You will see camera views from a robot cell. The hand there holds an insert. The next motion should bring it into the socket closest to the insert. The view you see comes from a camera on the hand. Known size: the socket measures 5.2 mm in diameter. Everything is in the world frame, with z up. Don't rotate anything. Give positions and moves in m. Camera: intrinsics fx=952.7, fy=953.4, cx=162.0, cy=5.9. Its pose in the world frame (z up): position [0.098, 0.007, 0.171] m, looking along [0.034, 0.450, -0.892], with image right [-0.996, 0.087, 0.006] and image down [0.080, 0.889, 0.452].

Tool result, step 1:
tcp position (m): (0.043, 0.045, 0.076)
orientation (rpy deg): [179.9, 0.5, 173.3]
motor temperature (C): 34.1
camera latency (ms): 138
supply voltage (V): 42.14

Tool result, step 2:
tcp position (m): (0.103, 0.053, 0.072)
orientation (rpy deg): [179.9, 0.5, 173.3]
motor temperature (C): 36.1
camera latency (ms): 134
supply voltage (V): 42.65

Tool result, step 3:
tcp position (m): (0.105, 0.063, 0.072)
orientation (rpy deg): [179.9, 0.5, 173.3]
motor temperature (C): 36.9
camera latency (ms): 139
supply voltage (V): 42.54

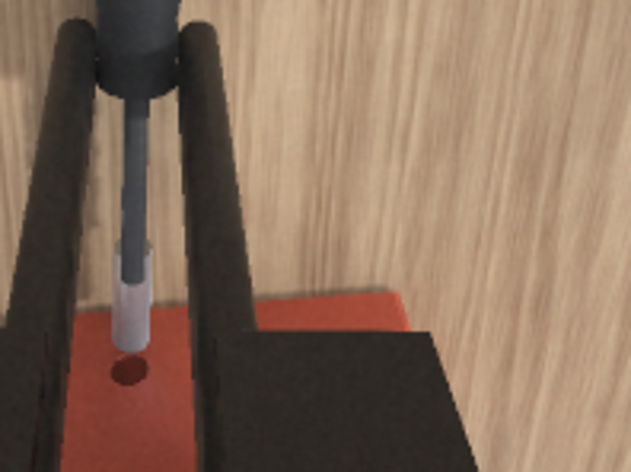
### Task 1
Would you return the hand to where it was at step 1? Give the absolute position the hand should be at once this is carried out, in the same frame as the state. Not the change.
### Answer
(0.043, 0.045, 0.076)
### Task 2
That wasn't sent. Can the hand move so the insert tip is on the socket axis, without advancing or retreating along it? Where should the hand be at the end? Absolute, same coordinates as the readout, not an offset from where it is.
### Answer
(0.105, 0.063, 0.076)
